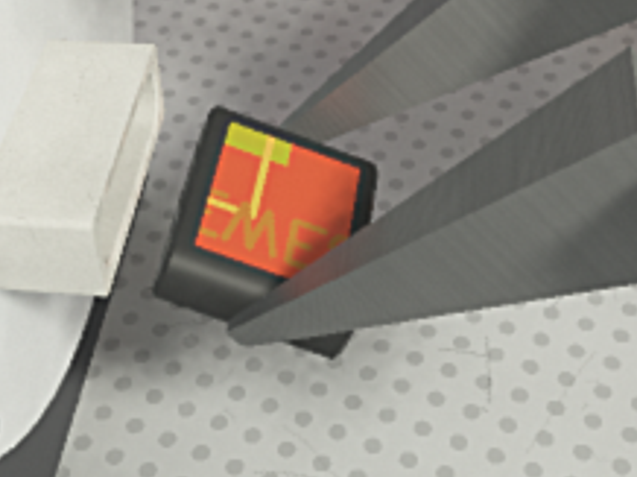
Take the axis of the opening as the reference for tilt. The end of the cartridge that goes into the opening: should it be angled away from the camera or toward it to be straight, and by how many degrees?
Away from the camera, 15°

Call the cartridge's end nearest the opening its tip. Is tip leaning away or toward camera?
toward

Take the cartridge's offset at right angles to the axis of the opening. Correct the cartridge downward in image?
No

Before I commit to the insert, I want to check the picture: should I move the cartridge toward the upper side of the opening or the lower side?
Move it toward the upper side in the picture.

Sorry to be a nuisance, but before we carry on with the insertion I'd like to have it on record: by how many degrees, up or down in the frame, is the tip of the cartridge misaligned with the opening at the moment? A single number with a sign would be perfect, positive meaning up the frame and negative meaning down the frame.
+16°

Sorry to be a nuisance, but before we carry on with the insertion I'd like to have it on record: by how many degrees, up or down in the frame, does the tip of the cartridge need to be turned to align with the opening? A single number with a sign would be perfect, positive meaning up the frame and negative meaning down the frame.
-16°

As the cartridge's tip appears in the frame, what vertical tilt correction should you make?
Tip tilted down

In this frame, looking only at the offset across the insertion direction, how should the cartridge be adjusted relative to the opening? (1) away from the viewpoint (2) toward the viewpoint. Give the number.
1

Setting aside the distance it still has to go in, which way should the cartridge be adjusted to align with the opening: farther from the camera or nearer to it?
Farther
